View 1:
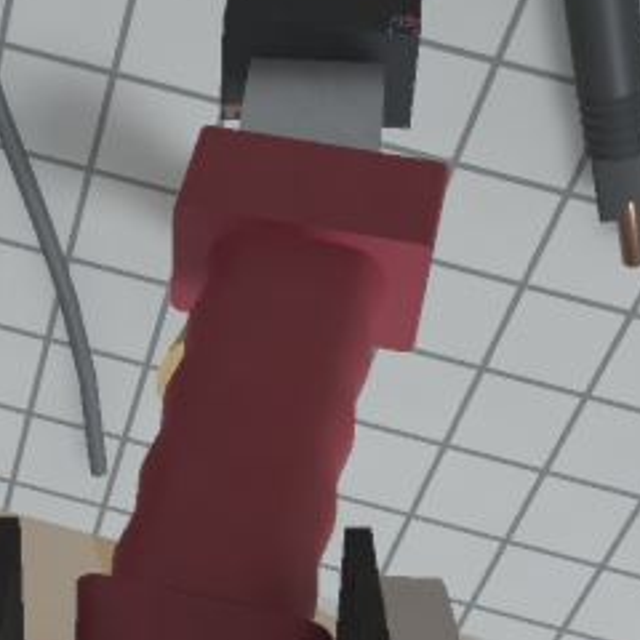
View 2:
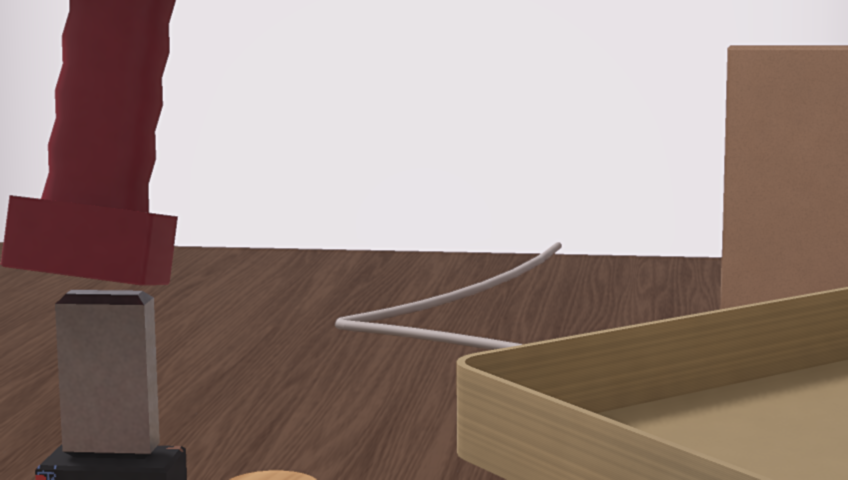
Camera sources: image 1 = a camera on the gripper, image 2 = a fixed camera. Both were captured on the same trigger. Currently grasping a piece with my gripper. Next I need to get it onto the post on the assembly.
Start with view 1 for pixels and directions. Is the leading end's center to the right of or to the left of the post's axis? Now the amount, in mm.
right, 1.5 mm
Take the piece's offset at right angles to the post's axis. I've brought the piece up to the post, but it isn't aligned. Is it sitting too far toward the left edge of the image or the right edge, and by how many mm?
The right edge, 1.5 mm
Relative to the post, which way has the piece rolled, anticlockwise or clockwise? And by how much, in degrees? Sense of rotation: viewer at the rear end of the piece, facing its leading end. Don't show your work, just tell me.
clockwise, 3 degrees
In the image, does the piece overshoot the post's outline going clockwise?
Yes.
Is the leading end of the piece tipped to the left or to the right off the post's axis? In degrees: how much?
right, 6 degrees
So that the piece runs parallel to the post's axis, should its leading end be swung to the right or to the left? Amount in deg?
left, 6 degrees
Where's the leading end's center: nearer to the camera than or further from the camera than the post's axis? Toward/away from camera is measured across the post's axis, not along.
nearer
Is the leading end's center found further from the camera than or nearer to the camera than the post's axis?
nearer
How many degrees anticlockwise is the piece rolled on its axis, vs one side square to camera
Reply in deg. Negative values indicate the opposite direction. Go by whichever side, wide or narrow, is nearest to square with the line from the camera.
+6
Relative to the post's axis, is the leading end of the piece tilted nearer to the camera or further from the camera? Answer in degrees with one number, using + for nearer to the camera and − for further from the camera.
+12
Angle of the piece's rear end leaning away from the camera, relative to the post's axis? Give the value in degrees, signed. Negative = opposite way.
+12
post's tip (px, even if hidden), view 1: (301, 210)
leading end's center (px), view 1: (317, 197)
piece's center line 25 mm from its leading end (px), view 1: (267, 384)
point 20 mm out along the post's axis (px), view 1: (287, 325)
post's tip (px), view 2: (104, 292)
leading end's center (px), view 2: (86, 275)
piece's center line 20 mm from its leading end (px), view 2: (101, 155)
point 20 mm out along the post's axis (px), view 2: (98, 173)
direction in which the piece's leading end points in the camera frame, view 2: [-0.13, 0.99, 0.00]
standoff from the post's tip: 3.6 mm
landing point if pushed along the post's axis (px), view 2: (87, 297)
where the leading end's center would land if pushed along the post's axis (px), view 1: (319, 178)
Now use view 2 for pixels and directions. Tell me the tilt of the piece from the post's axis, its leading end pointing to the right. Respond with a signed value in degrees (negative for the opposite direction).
-10
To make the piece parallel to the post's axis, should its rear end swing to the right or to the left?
left
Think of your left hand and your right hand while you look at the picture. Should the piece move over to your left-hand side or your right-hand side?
It should move over to the right-hand side.
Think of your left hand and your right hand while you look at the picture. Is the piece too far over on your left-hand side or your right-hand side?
It's too far over on the left-hand side.
